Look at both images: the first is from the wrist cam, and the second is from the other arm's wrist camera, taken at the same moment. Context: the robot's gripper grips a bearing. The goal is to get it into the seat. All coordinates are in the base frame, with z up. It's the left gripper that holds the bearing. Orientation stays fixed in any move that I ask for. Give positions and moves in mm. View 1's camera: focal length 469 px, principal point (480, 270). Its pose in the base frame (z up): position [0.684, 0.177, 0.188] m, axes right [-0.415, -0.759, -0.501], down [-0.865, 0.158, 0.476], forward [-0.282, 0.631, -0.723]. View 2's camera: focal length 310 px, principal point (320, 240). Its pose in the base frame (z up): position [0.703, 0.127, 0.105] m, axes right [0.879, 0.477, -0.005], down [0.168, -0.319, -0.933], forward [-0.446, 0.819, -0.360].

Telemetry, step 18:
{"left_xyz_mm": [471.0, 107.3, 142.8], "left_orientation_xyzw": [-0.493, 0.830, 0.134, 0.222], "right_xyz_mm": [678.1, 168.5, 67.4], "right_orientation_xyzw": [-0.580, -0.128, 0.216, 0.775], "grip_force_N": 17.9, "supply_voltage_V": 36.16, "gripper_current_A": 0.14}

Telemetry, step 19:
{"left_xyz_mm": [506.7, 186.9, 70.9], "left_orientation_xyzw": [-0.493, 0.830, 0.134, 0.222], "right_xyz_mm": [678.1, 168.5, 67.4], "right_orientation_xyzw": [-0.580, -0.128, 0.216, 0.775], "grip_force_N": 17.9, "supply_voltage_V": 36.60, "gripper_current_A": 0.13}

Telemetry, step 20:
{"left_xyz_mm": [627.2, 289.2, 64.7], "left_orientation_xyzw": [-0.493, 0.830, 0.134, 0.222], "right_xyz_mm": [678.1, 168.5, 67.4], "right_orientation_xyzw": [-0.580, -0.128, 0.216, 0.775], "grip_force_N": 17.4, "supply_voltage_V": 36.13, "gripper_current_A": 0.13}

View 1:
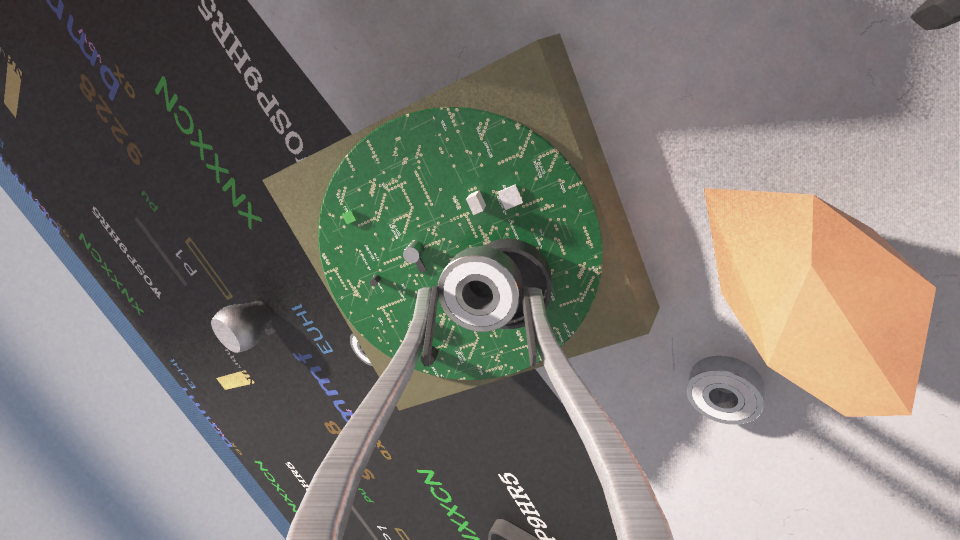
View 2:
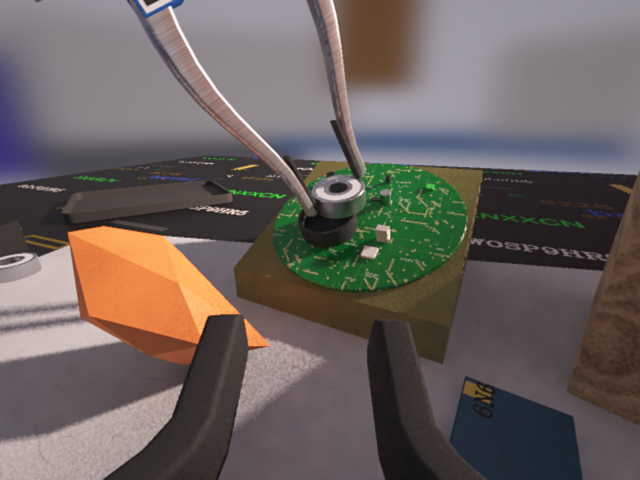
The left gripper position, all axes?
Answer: [627.2, 289.2, 64.7]
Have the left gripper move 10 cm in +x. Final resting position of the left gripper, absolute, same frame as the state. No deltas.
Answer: [727.2, 289.2, 64.7]
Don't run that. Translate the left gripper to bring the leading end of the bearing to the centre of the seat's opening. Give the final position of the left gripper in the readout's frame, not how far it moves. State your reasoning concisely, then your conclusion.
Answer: Now at [627.2, 289.2, 64.7]
Move by [-7.2, -3.8, -6.6]
x: 627.2 - 7.2 = 620.0
y: 289.2 - 3.8 = 285.4
z: 64.7 - 6.6 = 58.1
Answer: [620.0, 285.4, 58.1]
